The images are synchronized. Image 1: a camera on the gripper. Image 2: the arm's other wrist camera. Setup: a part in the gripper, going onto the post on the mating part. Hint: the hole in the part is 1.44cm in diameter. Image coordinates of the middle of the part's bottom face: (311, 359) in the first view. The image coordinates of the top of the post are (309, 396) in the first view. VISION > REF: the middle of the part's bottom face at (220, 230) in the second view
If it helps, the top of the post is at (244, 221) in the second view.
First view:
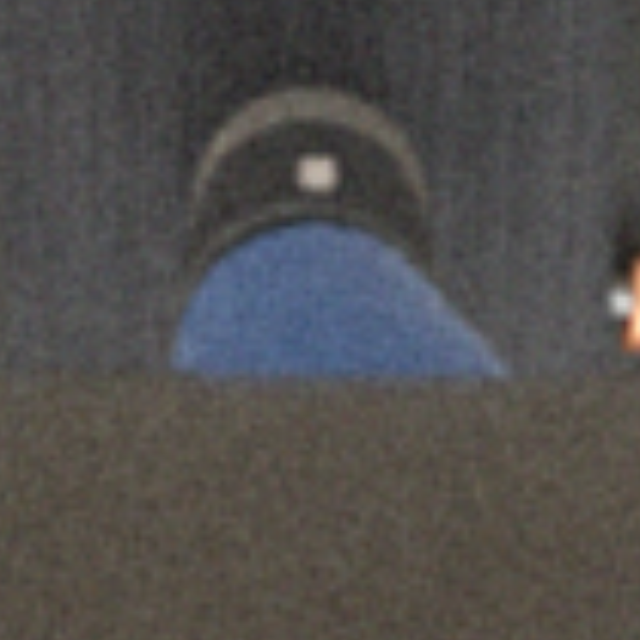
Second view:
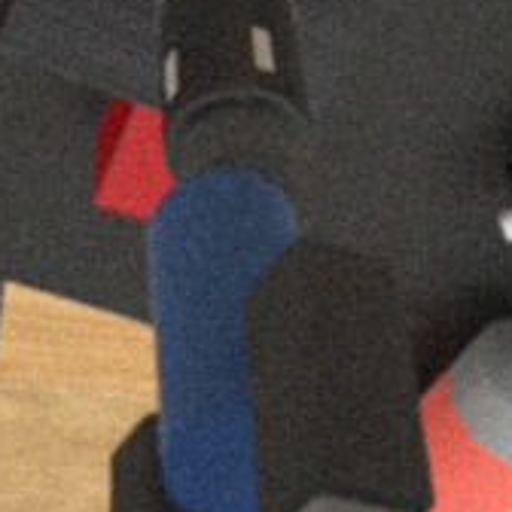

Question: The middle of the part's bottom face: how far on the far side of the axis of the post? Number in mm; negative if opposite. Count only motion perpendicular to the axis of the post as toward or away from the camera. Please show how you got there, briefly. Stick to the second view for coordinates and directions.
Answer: The second view: leading end at (220, 230), post at (244, 221)
The first view: leading end at (311, 359), post at (309, 396)
Let g be the gap along the axis, d the offset away from the second view's camera, and s the offset to the right in the second view
s ≈ -2.8 mm
In the second view it looks 0.8 mm out along the axis: 0.68 g + 0.73 d + 0.01 s = 0.8
In the first view it looks 0.1 mm across the axis (right is positive): -0.83 d + 0.55 s = 0.1
Solving: g = 3.3 mm, d = -2.0 mm
=> -2.0

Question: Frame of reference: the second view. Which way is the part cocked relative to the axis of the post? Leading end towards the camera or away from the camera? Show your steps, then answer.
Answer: If it were straight, the part would be seen about 43° from end-on
It's seen about 34° from end-on
Its back end leans 43 - 34 = 9° towards the camera, so its leading end points away from the camera
=> away

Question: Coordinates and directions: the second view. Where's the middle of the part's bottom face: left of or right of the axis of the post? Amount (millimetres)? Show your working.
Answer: Leading end at (220, 230), post at (244, 221)
Gap along the axis ≈ 3.3 mm
Pushed straight on, it lands at (219, 210)
Its miss has a component of 24.4 px left
Scale that way ≈ 8.62 px/mm
Offset = 24.4 / 8.62 = 2.8 mm
=> 2.8 mm left
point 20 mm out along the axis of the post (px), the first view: (309, 511)
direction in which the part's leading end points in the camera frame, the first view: [-0.24, -0.25, 0.94]
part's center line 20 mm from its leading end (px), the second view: (237, 342)
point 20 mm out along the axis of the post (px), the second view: (257, 350)
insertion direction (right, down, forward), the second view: [-0.06, -0.75, 0.66]
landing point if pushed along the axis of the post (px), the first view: (311, 343)

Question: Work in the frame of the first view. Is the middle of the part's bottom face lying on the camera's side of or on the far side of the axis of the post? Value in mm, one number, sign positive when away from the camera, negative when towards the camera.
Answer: -3.4

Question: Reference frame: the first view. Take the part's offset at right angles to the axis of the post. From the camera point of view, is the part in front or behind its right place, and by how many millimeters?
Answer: In front, 3.4 mm
